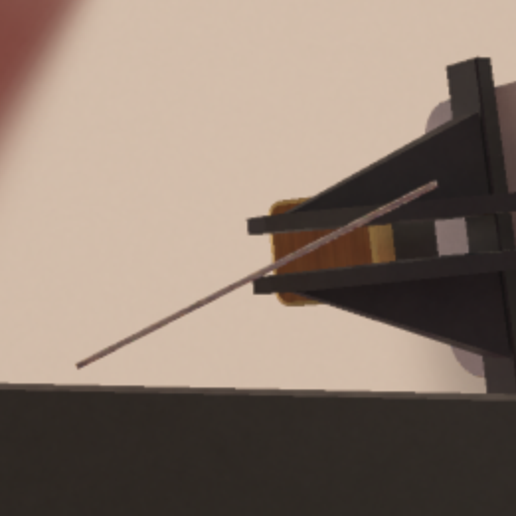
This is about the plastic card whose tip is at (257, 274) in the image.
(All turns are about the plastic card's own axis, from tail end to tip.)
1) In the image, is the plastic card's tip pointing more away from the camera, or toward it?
Toward

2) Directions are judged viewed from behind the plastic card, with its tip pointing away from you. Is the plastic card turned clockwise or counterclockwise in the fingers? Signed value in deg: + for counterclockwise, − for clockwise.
-21

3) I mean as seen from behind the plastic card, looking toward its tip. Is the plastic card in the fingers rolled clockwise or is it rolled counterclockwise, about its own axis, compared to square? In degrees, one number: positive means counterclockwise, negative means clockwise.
-21

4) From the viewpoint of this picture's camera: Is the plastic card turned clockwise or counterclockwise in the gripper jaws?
Counterclockwise

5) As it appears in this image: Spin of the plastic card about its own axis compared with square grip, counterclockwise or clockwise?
Counterclockwise
